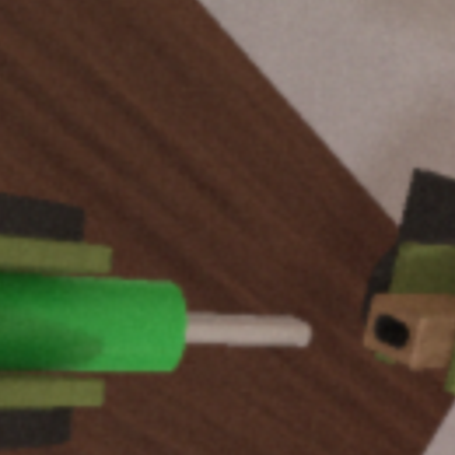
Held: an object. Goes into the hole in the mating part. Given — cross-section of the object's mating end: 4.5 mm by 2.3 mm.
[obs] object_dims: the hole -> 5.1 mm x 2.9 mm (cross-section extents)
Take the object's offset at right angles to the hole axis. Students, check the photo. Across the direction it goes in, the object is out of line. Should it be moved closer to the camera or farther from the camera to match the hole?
Closer

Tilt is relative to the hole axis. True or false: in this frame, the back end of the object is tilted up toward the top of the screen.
True

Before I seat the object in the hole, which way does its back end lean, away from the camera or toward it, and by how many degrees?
Away from the camera, by 13 degrees.

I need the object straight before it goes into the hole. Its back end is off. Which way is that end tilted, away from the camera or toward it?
Away from the camera.
